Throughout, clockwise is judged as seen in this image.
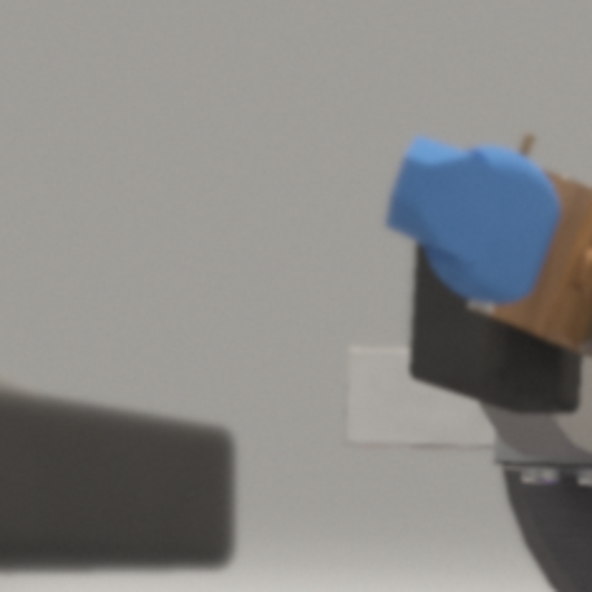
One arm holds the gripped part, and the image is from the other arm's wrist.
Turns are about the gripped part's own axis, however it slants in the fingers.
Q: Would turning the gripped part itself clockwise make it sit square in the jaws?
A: No
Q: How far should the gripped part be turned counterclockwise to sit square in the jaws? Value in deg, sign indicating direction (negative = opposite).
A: 19
